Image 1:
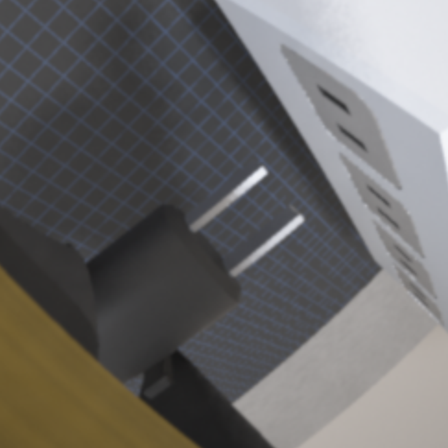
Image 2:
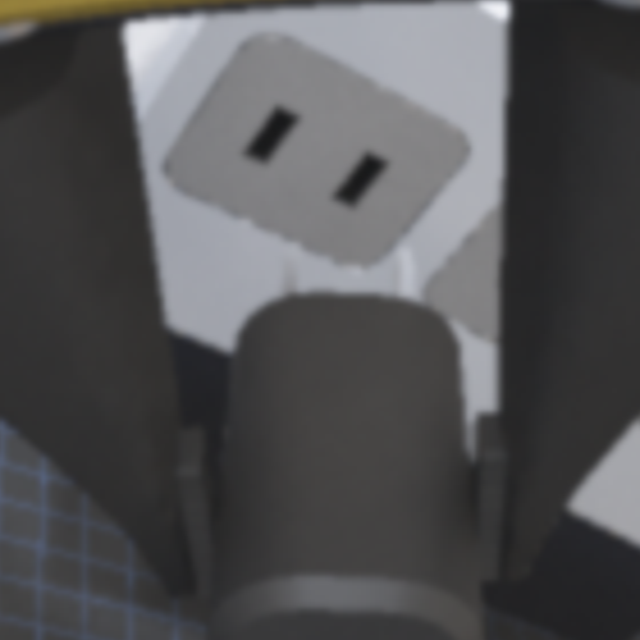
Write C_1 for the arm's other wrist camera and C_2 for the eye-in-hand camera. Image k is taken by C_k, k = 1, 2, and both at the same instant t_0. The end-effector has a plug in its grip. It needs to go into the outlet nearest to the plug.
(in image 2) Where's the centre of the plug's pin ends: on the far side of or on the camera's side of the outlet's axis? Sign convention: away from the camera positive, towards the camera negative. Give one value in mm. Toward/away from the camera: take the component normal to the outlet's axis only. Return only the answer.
4.7
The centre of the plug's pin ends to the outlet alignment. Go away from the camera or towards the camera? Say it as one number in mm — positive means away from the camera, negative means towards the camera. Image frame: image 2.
-4.7
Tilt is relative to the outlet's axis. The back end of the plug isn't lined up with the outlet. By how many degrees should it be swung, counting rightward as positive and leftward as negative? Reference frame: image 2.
+3°
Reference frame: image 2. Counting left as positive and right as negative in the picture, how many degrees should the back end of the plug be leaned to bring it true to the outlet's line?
-3°
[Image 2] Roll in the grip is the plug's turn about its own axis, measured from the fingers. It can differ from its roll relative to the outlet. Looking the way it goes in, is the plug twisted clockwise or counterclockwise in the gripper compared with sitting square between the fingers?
It's twisted clockwise in the gripper.
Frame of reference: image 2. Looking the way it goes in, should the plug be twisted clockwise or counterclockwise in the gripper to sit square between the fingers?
It should be twisted counterclockwise in the gripper.
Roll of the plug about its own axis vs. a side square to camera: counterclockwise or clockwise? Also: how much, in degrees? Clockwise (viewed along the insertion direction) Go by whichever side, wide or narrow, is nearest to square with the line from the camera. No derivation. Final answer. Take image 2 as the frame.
3° clockwise
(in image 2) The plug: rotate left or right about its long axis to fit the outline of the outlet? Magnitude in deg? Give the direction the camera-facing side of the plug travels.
30° right
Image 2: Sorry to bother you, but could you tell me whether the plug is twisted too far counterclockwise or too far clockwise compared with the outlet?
Counterclockwise
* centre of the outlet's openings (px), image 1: (343, 119)
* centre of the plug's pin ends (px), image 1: (279, 188)
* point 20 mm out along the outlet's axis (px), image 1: (265, 193)
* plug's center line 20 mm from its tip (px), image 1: (199, 254)
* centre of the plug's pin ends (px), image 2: (347, 265)
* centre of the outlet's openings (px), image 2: (316, 158)
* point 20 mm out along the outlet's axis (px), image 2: (320, 248)
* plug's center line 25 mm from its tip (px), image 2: (345, 408)
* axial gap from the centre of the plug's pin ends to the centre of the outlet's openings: 17.2 mm
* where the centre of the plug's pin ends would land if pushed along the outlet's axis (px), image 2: (341, 188)
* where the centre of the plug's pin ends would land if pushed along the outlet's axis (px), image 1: (342, 128)
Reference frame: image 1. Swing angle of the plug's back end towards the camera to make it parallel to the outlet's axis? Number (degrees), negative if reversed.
-1
